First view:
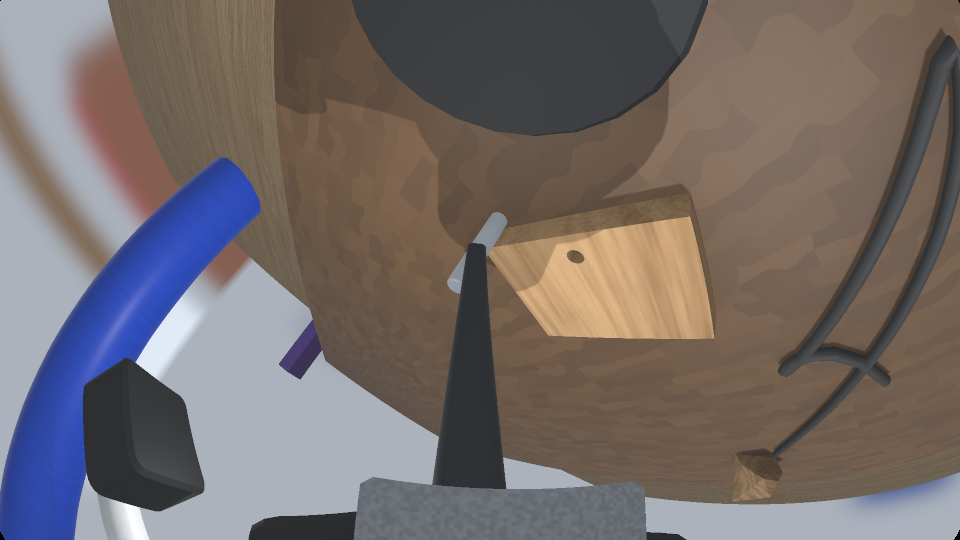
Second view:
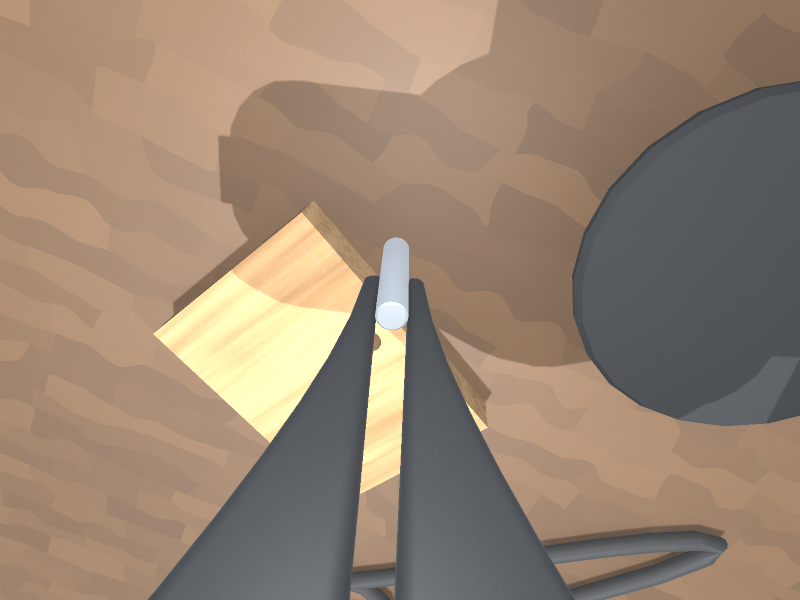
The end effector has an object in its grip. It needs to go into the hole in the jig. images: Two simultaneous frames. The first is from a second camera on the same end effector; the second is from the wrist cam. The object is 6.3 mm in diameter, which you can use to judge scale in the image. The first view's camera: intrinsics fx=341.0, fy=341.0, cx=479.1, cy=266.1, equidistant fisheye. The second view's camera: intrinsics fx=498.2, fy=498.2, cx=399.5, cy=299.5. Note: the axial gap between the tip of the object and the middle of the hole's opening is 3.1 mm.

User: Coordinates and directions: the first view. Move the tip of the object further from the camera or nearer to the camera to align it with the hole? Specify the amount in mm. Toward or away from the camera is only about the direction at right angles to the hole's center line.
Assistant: 2.1 mm further
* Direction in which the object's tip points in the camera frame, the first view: [0.42, -0.68, 0.60]
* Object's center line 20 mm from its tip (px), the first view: (474, 257)

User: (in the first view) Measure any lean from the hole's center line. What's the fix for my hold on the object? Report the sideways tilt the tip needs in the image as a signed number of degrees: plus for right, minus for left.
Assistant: 1.9°
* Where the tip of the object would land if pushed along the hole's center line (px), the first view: (503, 213)

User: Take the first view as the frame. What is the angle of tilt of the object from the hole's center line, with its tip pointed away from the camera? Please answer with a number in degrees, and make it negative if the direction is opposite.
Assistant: 4.6

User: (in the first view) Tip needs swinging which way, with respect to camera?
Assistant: Toward the camera.
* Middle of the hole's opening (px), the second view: (369, 341)
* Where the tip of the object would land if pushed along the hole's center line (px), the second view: (397, 244)

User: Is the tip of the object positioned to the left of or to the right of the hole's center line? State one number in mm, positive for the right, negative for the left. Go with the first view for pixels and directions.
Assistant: -29.7
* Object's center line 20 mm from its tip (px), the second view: (393, 286)
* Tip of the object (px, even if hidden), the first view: (499, 218)
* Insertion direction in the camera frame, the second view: [0.09, -0.44, 0.89]
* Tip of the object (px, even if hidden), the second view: (396, 248)
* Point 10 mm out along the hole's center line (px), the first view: (566, 277)
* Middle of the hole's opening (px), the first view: (575, 256)

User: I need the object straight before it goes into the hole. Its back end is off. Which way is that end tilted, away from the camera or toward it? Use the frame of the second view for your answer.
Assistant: Away from the camera.

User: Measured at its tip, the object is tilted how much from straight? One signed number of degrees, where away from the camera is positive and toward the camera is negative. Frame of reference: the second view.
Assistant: -1.5°
